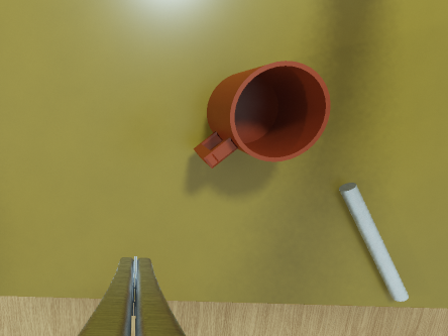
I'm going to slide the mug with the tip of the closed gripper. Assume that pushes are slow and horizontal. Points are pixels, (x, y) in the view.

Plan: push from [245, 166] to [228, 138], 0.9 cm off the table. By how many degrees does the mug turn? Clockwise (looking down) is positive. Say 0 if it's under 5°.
18

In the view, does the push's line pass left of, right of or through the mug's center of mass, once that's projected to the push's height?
Left of it

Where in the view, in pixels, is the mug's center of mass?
[250, 115]

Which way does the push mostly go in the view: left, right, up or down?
up
